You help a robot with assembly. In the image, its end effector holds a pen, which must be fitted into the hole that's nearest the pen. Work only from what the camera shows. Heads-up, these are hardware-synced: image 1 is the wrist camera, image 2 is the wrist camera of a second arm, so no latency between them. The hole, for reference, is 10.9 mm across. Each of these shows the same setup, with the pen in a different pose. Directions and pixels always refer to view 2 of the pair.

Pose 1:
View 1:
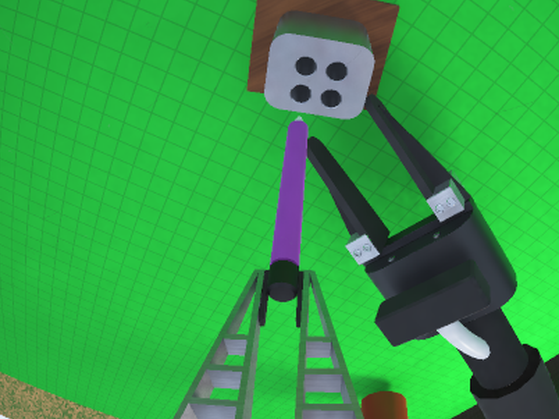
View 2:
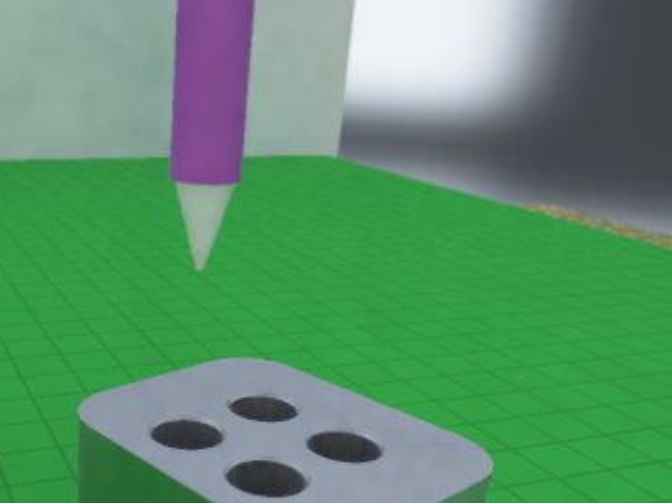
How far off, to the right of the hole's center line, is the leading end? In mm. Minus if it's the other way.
0

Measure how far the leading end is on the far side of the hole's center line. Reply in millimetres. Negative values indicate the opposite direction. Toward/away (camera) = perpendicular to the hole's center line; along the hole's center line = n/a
0

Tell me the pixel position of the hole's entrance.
[187, 431]

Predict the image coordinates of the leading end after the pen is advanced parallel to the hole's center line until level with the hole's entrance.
[189, 432]

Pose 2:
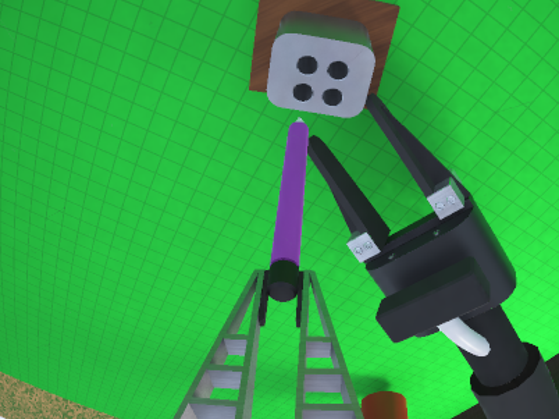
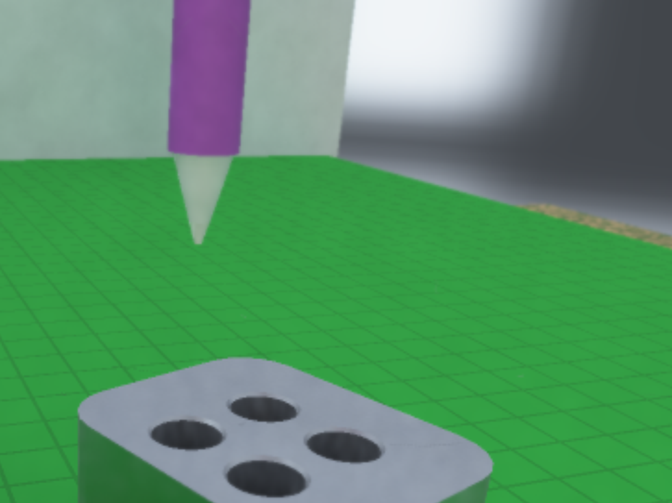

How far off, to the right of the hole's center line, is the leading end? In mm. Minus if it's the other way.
0

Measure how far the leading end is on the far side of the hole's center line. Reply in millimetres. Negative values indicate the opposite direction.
0

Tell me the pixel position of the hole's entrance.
[187, 431]

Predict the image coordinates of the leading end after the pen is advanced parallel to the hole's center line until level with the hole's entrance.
[187, 431]
